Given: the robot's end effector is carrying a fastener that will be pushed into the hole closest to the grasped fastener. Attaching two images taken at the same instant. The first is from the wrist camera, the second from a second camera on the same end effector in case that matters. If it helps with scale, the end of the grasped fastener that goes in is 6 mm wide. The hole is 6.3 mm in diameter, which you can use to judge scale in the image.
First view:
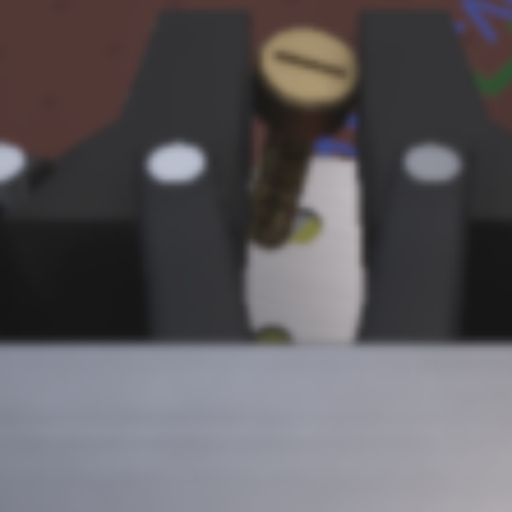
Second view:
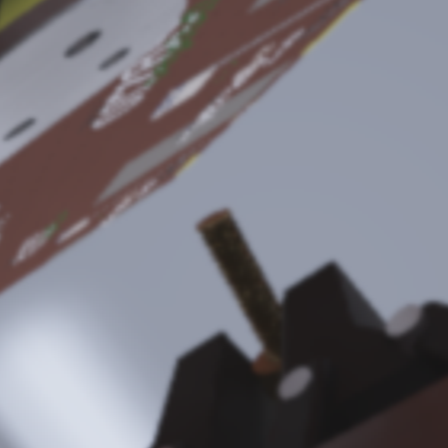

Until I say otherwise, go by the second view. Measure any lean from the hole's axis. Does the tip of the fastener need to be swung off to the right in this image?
No.
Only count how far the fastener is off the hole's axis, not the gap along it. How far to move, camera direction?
2.4 mm toward the camera.
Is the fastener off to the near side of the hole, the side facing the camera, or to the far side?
far
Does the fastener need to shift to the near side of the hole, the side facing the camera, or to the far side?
near
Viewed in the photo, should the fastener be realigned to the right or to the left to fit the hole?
Left
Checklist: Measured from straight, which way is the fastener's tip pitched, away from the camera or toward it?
The tip is pitched 12° toward the camera.
